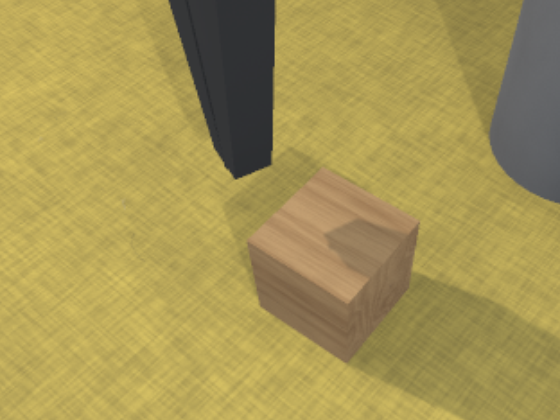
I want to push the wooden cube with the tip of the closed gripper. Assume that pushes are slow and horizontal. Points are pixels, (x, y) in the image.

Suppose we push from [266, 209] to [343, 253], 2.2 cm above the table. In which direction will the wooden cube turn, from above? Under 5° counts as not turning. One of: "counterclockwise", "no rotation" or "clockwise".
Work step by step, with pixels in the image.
In the image, it goes mostly right.
The center of mass is at [334, 266].
The push's line passes above the center of mass.
Pushing right, above the center of mass, turns it clockwise.
Answer: clockwise
